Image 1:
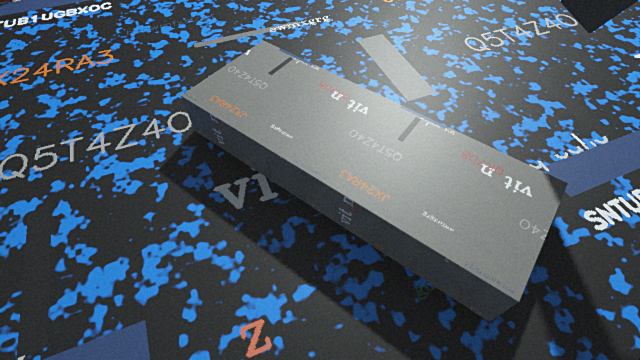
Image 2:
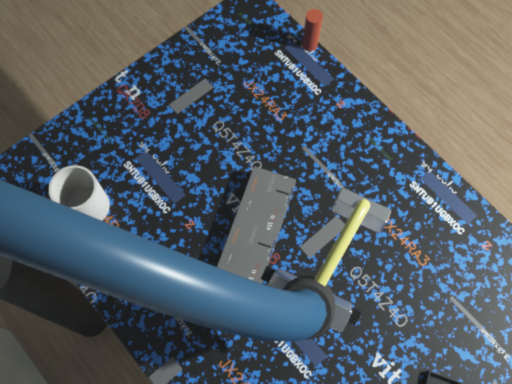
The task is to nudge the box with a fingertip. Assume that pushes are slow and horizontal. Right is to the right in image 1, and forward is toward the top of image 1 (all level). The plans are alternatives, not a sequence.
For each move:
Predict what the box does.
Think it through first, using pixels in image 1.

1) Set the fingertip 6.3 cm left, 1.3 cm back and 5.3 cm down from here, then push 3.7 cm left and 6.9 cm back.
Center of mass: (353, 152)
Path: (426, 113) to (374, 212)
Looking along the push, its line passes 2.4 cm left of the center of mass.
Pushing on the left turns it clockwise.
Answer: It slides, and turns clockwise by about 35° (seen from above).

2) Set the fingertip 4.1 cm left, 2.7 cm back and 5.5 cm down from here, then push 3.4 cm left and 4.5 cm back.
Center of mass: (353, 152)
Path: (468, 132) to (423, 197)
Looking along the push, its line passes 4.2 cm left of the center of mass.
Pushing on the left turns it clockwise.
Answer: It slides, and turns clockwise by about 20° (seen from above).
